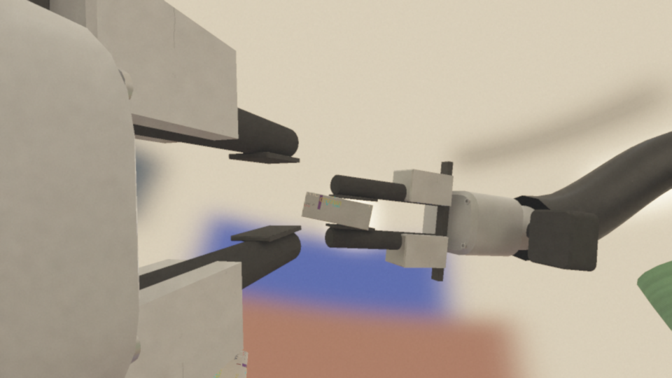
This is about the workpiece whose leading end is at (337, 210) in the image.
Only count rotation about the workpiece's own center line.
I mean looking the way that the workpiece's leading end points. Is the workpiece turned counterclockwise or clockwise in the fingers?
Counterclockwise
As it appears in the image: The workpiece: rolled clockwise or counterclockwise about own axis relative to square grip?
Clockwise
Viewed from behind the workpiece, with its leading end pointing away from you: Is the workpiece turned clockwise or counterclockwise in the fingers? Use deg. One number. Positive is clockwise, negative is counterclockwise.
-6
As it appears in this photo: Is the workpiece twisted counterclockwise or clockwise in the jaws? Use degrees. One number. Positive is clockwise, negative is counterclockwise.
6
